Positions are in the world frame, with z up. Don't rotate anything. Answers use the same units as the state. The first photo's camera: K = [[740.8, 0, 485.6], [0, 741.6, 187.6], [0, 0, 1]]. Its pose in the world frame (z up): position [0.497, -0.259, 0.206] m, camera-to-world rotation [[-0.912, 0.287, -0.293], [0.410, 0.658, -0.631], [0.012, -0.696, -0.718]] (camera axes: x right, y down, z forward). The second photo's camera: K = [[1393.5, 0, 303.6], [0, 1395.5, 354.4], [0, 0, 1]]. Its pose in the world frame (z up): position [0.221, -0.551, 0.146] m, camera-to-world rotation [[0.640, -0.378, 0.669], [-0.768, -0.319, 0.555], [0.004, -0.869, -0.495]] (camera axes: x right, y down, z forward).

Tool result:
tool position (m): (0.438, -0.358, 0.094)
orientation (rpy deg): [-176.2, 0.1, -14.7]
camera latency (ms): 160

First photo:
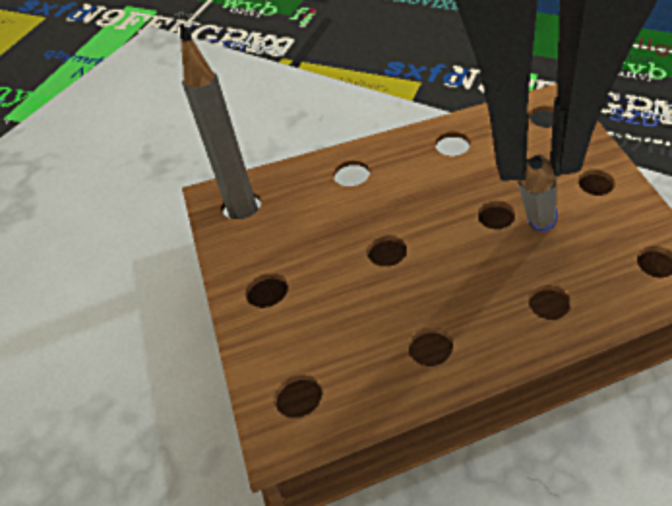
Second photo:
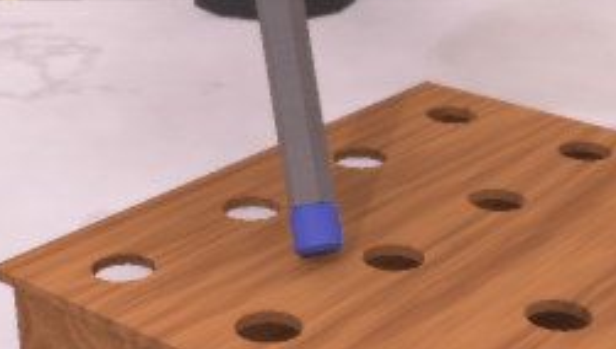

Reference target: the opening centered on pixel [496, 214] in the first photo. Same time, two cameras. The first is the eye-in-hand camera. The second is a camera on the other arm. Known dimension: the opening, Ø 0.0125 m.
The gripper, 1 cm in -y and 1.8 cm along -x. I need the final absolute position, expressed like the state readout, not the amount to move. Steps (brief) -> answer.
Now at (0.438, -0.358, 0.094)
Move by (-0.018, -0.010, 0.000)
x: 0.438 - 0.018 = 0.420
y: -0.358 - 0.010 = -0.368
z: 0.094 + 0.000 = 0.094
Answer: (0.420, -0.368, 0.094)
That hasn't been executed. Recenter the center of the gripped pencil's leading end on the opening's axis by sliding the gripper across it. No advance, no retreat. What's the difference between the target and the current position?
(0.012, -0.009, 0.000)
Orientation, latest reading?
[-176.2, 0.1, -14.7]
